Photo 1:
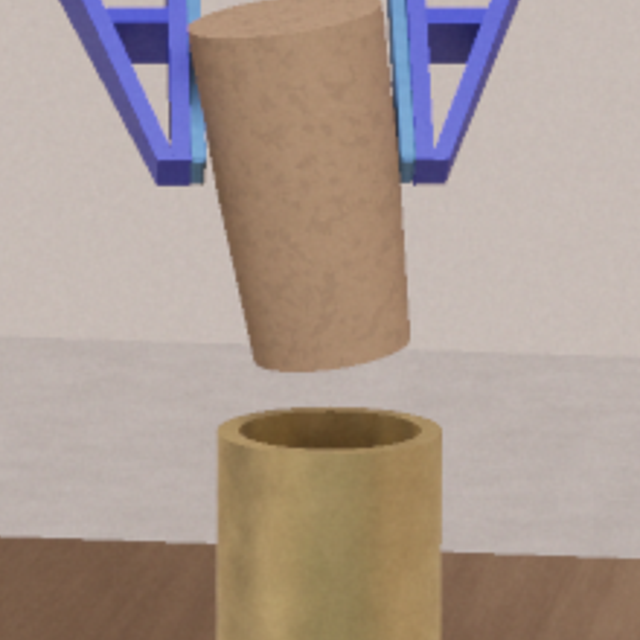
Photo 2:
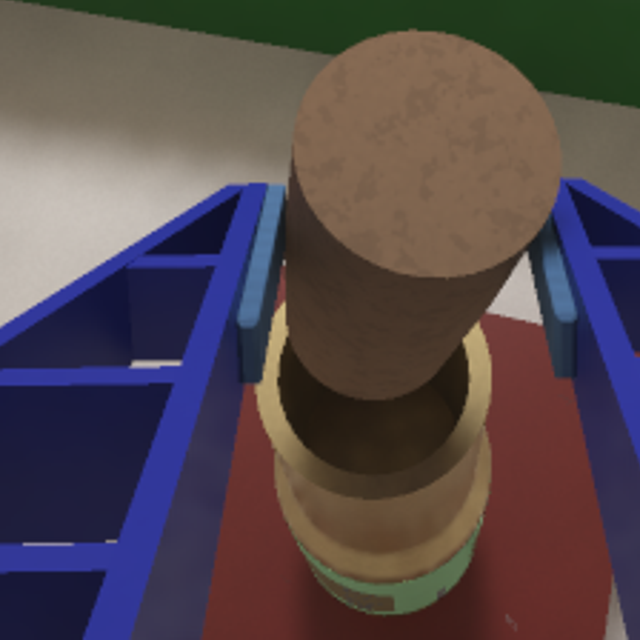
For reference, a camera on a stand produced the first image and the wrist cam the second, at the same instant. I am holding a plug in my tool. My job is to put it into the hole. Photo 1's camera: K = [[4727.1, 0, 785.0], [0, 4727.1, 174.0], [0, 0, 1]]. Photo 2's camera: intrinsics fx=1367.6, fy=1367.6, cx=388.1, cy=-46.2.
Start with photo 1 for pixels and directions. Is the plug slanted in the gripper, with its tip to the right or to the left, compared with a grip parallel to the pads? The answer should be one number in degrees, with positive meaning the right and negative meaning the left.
8.4
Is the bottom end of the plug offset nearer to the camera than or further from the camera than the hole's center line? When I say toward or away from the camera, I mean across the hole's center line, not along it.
nearer
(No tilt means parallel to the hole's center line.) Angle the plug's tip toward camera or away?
toward
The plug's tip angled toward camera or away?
away
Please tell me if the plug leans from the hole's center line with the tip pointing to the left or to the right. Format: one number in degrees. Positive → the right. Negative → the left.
8.1
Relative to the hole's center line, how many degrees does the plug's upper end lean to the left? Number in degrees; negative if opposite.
8.1
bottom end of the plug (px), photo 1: [332, 349]
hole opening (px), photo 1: [330, 429]
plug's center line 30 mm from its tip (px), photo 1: [293, 77]
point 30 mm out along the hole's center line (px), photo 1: [331, 156]
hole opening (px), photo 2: [373, 374]
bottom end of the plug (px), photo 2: [371, 313]
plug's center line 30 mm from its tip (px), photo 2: [415, 184]
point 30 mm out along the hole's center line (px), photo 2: [363, 284]
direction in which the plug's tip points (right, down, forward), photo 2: [-0.13, 0.56, 0.82]
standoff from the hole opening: 0.96 cm
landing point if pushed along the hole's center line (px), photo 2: [374, 339]
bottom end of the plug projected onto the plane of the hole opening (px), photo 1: [331, 436]
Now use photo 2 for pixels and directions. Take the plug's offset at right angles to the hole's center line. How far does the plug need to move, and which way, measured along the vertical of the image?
3.5 mm toward the bottom
